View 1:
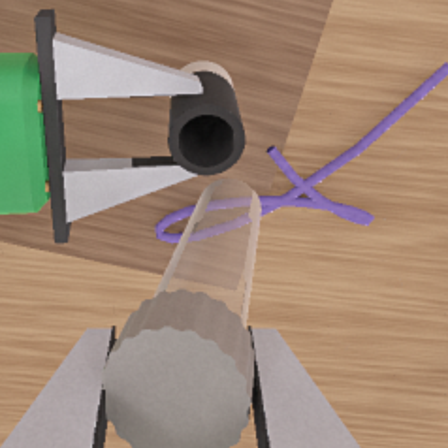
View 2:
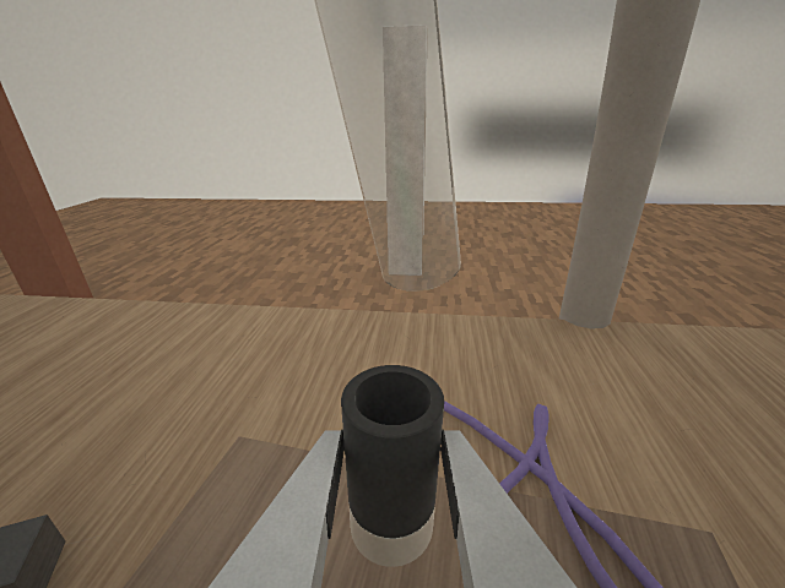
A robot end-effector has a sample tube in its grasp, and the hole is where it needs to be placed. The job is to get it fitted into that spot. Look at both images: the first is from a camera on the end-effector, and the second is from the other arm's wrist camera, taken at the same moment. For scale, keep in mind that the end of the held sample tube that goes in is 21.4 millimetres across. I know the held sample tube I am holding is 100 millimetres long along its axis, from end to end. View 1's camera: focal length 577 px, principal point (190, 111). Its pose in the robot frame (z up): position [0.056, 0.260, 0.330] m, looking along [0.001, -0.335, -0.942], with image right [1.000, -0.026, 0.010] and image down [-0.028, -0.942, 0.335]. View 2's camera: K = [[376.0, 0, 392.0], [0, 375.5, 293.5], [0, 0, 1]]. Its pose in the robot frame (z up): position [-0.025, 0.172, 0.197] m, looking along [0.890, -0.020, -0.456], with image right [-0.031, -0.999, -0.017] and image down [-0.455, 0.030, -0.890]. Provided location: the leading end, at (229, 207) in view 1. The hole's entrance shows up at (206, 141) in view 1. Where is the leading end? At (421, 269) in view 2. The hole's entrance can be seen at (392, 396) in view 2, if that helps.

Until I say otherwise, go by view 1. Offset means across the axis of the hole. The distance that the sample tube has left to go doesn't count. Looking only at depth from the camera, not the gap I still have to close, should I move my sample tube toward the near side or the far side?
Toward the near side.
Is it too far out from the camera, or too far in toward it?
Too far out from the camera, 8.3 mm.
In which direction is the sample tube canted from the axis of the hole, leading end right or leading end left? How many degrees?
right, 8.6°
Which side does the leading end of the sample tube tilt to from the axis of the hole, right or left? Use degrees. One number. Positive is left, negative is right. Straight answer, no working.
-8.6
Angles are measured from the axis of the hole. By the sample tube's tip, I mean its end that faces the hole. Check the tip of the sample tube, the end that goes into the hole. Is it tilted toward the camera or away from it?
Away from it
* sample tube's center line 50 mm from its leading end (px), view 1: (210, 272)
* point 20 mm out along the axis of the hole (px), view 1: (208, 163)
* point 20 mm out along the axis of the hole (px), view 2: (393, 341)
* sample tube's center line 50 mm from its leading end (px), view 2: (385, 55)
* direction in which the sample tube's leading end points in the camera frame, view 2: [0.18, 0.78, 0.60]
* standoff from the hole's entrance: 38.9 mm
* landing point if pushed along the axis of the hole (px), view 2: (416, 381)
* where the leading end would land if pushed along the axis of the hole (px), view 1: (222, 158)
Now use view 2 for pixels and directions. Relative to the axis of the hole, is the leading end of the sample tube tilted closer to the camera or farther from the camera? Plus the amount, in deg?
farther, 10.7°
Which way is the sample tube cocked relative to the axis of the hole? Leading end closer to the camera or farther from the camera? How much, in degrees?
farther, 10.7°
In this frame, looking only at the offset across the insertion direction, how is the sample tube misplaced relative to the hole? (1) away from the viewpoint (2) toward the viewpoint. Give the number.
1
